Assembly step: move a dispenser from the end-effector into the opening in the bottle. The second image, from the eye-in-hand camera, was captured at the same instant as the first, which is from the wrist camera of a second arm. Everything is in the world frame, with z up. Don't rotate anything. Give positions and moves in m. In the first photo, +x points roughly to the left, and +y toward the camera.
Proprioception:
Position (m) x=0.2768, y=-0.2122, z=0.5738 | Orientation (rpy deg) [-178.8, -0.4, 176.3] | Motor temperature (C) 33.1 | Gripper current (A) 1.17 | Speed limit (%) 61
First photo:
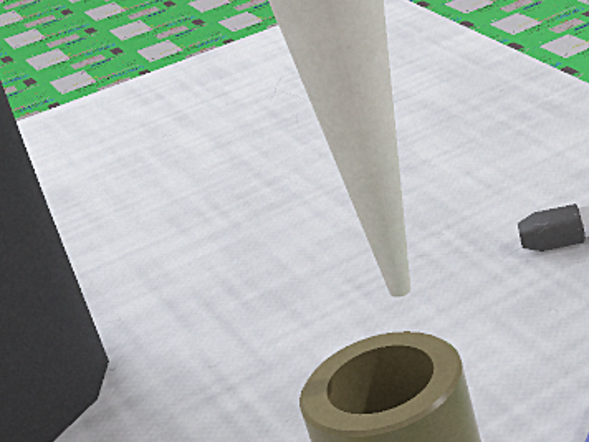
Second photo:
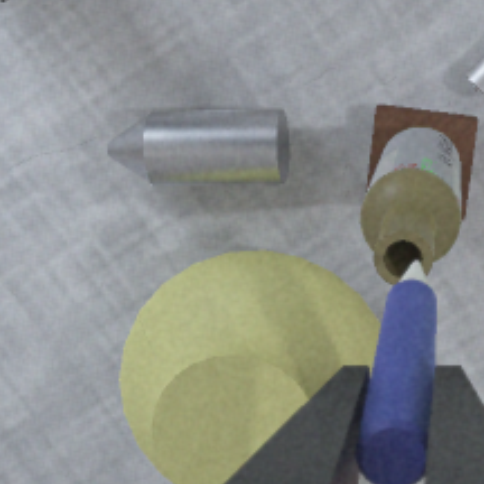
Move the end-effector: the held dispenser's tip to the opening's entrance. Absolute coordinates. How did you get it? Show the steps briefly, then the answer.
Now at x=0.2768, y=-0.2122, z=0.5738
Move by x=0.0039, y=0.0008, z=-0.0088
x: 0.2768 + 0.0039 = 0.2807
y: -0.2122 + 0.0008 = -0.2114
z: 0.5738 - 0.0088 = 0.5650
Answer: x=0.2807, y=-0.2114, z=0.5650
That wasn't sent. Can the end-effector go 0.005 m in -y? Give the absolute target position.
x=0.2768, y=-0.2172, z=0.5738
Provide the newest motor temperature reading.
33.1 C
